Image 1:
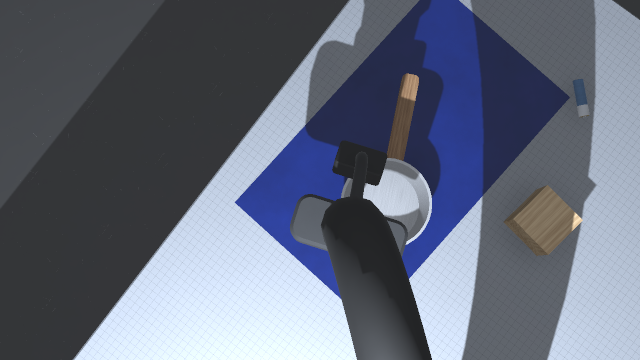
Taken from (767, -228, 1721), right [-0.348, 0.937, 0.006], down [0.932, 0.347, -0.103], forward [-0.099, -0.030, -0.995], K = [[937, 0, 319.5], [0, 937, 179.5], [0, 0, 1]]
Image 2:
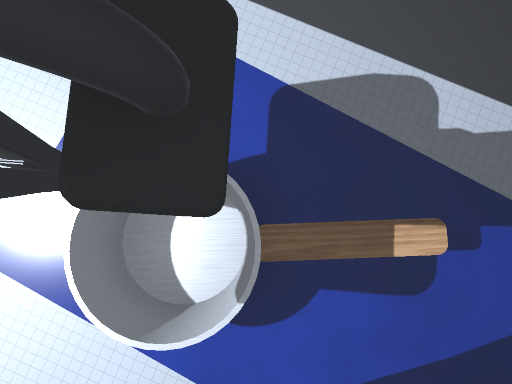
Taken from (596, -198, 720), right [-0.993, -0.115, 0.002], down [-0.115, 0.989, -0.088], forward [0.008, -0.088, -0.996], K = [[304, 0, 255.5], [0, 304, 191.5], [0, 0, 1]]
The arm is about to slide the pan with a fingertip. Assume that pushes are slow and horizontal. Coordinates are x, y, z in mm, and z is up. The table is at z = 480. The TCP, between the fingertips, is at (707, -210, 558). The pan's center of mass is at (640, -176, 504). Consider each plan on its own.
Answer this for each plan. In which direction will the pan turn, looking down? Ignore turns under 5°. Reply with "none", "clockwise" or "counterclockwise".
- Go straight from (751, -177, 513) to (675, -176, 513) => none
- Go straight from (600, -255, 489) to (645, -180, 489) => counterclockwise
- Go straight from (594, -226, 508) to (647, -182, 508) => counterclockwise
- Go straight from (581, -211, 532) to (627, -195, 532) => counterclockwise
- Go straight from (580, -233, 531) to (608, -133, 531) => clockwise
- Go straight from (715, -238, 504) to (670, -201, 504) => none
